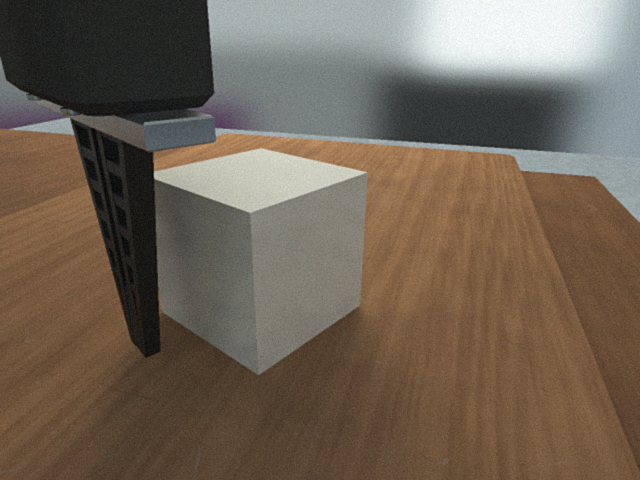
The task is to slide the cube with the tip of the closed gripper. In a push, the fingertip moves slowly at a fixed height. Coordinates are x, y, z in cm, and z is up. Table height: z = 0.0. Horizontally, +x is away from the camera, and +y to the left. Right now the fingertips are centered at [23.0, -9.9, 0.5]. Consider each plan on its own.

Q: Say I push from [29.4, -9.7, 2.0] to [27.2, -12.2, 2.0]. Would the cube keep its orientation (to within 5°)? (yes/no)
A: yes

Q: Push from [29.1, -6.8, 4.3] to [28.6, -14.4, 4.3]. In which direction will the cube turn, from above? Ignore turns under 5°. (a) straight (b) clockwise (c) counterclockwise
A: b

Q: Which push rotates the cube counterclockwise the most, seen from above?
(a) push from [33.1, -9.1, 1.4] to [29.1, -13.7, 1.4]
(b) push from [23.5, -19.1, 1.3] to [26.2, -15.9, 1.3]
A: (b)

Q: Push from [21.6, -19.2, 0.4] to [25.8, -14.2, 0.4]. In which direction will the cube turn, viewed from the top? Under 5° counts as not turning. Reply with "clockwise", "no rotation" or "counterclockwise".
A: no rotation
